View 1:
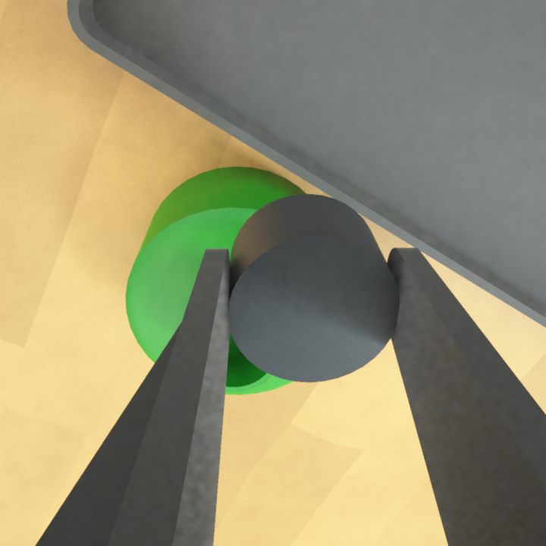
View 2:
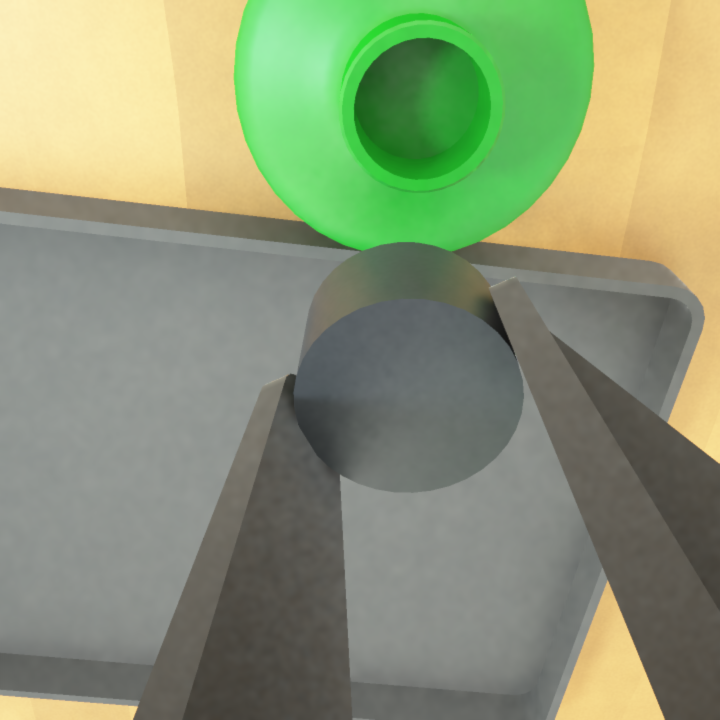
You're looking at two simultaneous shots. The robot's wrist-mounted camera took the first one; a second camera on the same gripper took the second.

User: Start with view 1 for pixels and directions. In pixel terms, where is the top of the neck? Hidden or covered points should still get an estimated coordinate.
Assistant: (233, 355)
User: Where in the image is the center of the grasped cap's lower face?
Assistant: (303, 262)
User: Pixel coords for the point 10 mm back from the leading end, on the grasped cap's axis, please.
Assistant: (309, 288)
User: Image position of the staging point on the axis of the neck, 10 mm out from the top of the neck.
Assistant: (231, 384)
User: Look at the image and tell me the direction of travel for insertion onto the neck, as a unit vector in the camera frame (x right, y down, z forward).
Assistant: [-0.01, -0.48, 0.88]
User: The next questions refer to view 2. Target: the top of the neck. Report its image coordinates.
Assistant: (422, 111)
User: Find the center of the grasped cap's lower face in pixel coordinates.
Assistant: (403, 333)
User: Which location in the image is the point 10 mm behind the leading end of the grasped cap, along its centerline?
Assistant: (405, 368)
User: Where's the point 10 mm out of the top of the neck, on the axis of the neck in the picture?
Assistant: (428, 127)
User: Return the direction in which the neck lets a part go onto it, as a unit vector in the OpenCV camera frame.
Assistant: [0.01, -0.48, 0.88]
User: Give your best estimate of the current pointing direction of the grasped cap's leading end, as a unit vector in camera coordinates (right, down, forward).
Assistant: [0.03, -0.49, 0.87]
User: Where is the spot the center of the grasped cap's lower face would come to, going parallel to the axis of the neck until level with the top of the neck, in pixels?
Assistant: (401, 316)
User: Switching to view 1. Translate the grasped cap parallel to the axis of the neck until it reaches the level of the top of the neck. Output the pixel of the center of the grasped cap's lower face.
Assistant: (301, 249)
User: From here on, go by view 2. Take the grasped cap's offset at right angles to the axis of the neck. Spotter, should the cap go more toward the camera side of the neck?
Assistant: Yes
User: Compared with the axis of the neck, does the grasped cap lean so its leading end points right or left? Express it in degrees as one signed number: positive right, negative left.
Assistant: 2
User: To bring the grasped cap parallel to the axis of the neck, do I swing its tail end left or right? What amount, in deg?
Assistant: 2 deg right
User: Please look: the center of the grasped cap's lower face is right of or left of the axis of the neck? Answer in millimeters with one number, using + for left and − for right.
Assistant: 8
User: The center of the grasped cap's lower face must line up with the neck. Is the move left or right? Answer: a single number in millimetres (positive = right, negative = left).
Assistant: 8
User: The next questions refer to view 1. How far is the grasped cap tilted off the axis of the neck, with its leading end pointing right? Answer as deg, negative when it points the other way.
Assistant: -2
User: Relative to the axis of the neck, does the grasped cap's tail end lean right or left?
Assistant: right
